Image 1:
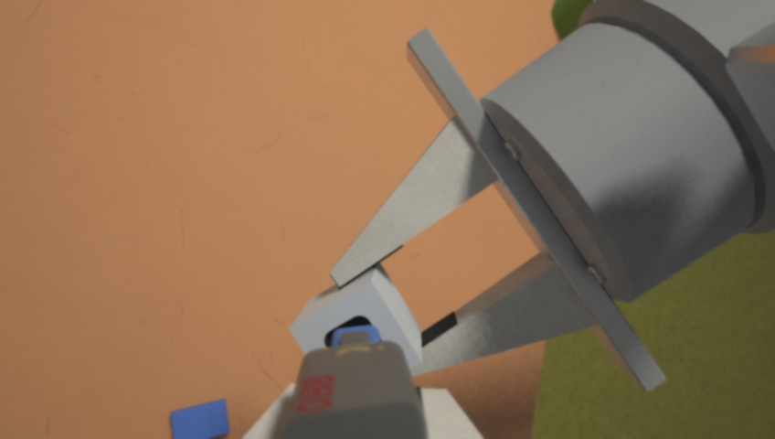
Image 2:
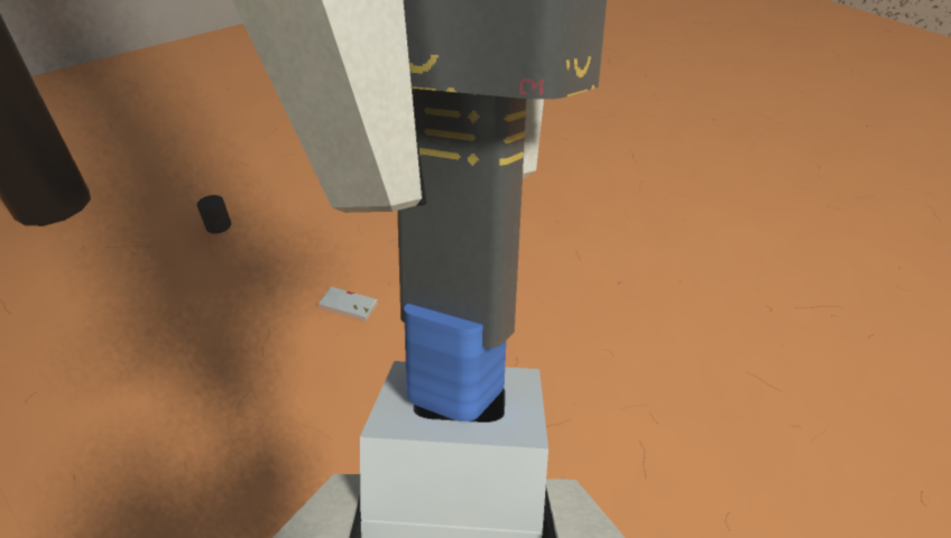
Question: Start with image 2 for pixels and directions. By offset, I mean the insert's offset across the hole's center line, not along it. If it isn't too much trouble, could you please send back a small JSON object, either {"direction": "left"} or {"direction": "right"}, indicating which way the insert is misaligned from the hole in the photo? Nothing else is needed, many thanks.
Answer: {"direction": "left"}
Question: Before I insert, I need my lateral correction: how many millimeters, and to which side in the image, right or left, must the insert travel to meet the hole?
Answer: 0.7 mm, right
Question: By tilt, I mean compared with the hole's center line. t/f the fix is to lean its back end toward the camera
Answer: false
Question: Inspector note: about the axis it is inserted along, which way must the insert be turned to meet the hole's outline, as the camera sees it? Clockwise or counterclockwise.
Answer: counterclockwise
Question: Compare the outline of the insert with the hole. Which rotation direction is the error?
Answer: Clockwise
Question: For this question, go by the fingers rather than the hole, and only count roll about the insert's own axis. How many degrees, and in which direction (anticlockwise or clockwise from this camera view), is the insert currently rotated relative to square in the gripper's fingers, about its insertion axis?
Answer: 8.1°, anticlockwise
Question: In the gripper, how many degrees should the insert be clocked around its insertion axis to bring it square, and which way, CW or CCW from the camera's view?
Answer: 8.1° CW
